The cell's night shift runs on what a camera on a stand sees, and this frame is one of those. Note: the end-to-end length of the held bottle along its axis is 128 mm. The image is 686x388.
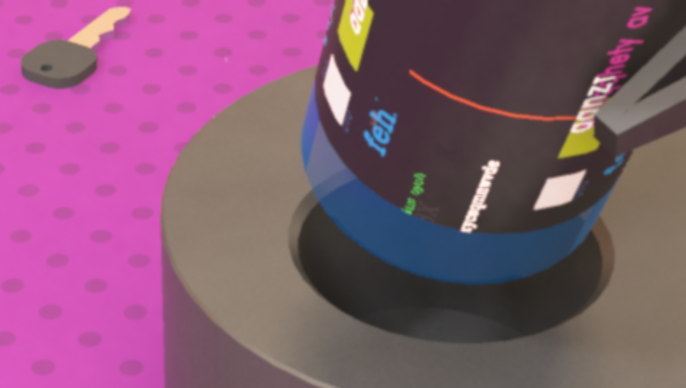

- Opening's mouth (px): [449, 240]
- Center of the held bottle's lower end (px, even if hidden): [450, 163]
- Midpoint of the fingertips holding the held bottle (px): [464, 10]
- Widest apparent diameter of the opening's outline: 306 px
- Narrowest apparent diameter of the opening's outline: 177 px
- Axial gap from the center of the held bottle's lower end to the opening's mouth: 19.5 mm
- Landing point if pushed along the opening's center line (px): [441, 246]
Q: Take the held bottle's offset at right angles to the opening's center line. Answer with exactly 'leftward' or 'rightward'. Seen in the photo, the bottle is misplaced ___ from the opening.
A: leftward
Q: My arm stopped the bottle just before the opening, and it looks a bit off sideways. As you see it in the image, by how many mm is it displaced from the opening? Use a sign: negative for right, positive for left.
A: +1.4 mm
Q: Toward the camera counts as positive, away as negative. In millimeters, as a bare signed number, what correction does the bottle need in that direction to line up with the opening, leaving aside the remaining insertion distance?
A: -2.3
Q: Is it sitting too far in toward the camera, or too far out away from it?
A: Too far in toward the camera
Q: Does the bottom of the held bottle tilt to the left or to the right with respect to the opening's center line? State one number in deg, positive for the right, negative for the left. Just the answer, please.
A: -10
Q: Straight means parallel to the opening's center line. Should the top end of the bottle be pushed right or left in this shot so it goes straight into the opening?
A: Left.
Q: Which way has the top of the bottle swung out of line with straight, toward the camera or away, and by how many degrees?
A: Toward the camera, 17°
